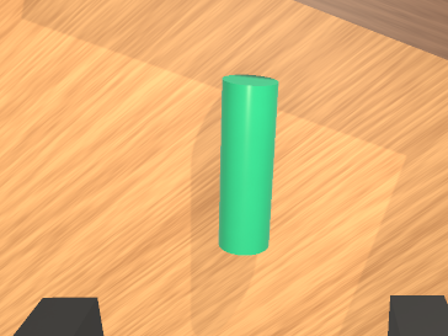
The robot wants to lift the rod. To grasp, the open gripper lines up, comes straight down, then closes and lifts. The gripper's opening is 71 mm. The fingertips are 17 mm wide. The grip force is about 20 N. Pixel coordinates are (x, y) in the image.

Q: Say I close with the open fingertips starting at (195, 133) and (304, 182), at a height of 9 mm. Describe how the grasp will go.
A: It's held firmly, and lifts cleanly.
